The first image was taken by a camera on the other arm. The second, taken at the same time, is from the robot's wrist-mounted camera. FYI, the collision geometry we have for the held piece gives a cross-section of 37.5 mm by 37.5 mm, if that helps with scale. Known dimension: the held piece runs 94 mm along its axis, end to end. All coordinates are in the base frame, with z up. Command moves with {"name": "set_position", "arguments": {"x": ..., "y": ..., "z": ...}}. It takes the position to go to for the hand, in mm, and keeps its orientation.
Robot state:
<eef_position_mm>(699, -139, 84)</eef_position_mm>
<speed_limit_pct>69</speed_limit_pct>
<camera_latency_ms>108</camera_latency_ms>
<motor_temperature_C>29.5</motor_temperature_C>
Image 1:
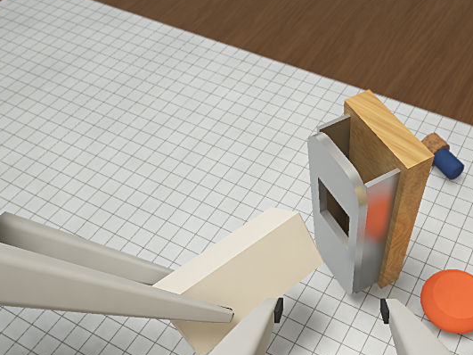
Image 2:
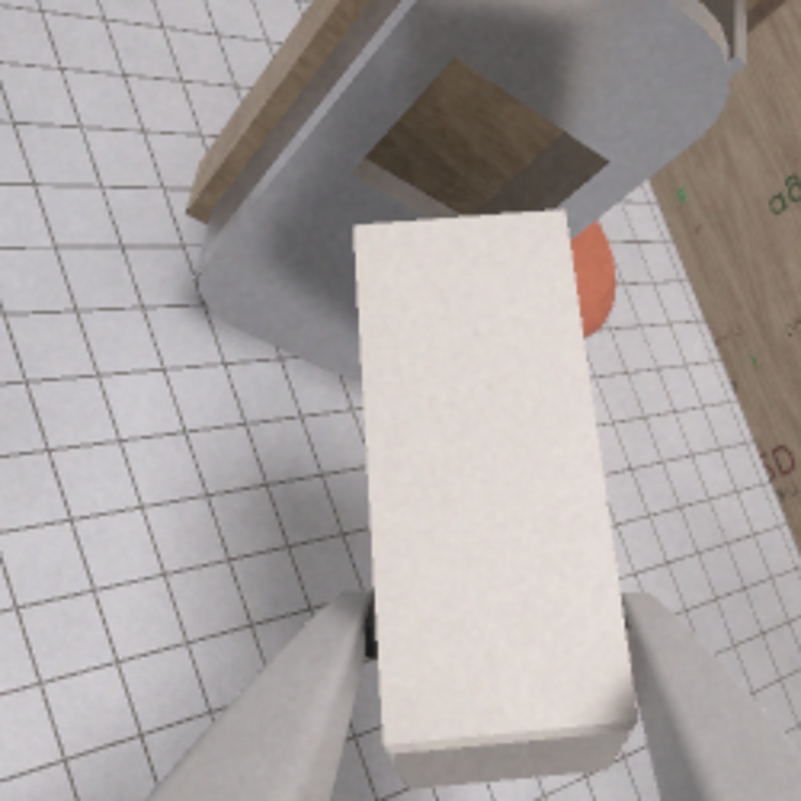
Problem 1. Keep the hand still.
{"name": "set_position", "arguments": {"x": 699, "y": -139, "z": 84}}
